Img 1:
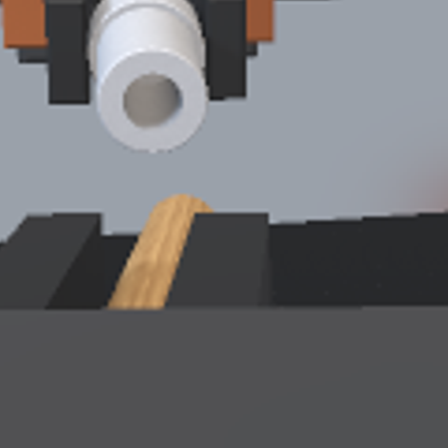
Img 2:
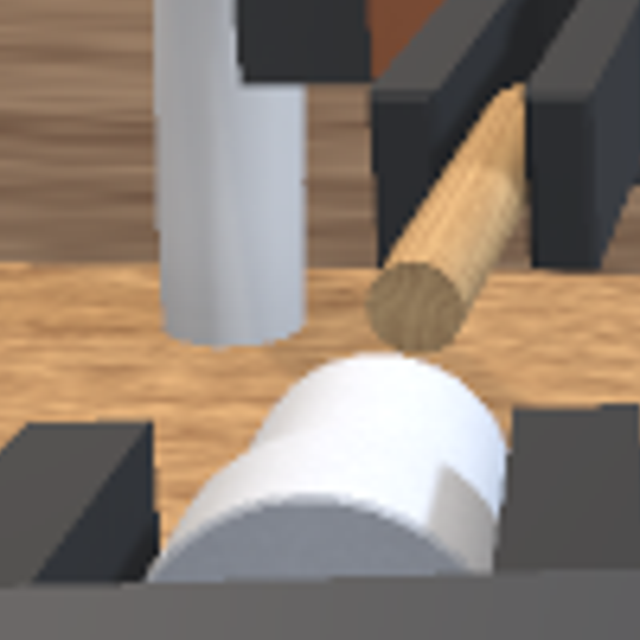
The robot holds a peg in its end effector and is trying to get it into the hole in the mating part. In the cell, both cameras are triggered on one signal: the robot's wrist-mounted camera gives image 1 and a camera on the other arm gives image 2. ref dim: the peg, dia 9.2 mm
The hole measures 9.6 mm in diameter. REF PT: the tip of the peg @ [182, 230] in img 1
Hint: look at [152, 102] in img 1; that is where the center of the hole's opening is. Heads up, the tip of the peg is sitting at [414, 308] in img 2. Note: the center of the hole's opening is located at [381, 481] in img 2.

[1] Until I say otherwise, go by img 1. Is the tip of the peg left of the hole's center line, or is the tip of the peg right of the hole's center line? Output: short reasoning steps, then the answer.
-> Tip at [182, 230], hole at [152, 102]
Gap along the axis ≈ 56.8 mm
Pushed straight in, it lands at [163, 96]
Its miss has a component of 10.8 px right
Scale that way ≈ 6.2 px/mm
Offset = 10.8 / 6.2 = 1.7 mm
=> right

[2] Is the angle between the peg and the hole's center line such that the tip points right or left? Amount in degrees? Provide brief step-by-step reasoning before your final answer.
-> Tip at [182, 230]
30 mm back along its center line: [158, 300]
If it were straight, that would be at [199, 339]
The difference has a component of 35.0 px left
At about 9.55 px/mm, that's 35.0 / 9.55 = 3.7 mm
Its tail end leans asin(3.7 / 30) = 7° that way, so its tip points right
=> right, 7°

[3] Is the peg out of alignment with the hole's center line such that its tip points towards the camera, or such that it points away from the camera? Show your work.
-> Tip at [182, 230]
30 mm back along its center line: [158, 300]
If it were straight, that would be at [199, 339]
The difference has a component of 41.2 px towards the camera
At about 8.56 px/mm, that's 41.2 / 8.56 = 4.8 mm
Its tail end leans asin(4.8 / 30) = 9° that way, so its tip points away from the camera
=> away
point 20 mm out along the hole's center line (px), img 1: [157, 142]
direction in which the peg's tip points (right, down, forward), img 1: [0.01, -0.21, 0.98]
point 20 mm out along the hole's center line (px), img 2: [403, 412]
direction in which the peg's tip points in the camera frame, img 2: [-0.15, 0.34, -0.93]
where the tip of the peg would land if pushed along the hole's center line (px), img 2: [356, 468]
